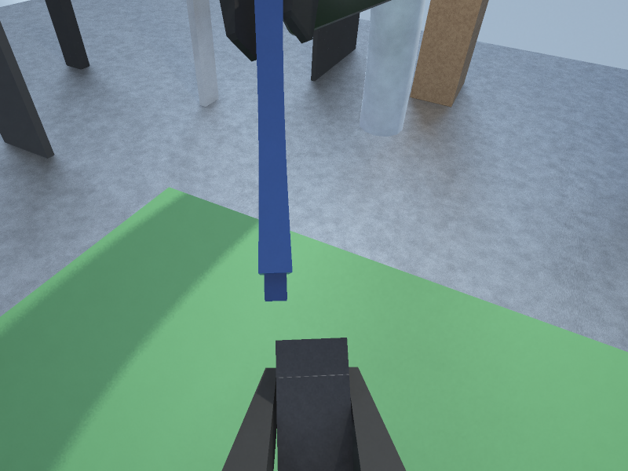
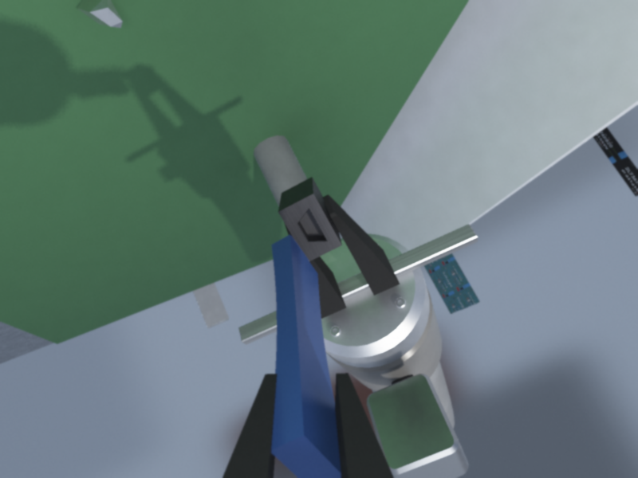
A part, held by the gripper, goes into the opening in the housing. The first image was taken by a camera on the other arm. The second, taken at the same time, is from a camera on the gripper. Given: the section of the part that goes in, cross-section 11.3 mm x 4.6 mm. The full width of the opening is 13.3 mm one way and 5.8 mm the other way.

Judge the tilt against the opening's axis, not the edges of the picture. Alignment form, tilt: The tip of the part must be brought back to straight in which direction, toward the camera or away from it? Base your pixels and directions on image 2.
The tip must be brought back 7° away from the camera.
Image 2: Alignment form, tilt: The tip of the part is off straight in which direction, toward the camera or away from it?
The tip is off straight by 7° toward the camera.
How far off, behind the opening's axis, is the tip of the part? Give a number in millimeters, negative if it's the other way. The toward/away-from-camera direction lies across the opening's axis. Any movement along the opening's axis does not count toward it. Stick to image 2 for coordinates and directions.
4.5
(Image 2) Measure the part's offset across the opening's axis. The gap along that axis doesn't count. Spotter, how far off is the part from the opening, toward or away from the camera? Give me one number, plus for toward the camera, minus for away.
-4.5 mm
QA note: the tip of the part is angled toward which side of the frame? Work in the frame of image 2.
Left
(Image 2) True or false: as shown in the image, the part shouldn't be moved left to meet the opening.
True
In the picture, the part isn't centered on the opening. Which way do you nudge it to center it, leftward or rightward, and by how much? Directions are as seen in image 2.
Rightward, 5.4 mm
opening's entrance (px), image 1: (308, 339)
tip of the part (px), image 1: (275, 300)
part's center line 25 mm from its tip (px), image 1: (272, 185)
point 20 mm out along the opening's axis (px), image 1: (305, 247)
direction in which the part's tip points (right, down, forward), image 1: [0.03, 0.99, -0.11]
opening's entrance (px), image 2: (310, 229)
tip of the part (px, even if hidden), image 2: (294, 250)
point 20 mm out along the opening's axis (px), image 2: (311, 252)
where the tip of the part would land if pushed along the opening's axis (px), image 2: (294, 241)
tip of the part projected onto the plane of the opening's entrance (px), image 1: (276, 340)
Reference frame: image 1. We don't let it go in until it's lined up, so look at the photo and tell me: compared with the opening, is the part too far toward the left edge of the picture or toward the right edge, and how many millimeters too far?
Toward the left edge, 6.9 mm
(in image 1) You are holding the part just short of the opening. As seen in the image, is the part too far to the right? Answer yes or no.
No
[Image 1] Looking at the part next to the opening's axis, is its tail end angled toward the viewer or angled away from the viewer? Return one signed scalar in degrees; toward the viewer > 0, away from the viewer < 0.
8
